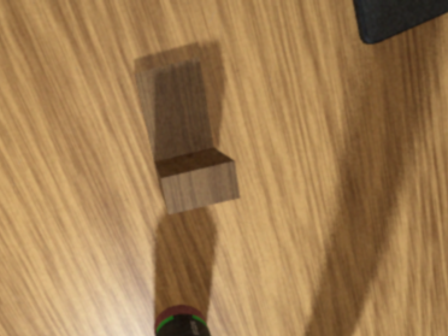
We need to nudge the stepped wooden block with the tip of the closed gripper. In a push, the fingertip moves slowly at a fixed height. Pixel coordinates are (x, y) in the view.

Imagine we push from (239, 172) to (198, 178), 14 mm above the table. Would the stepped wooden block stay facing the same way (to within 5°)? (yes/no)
no
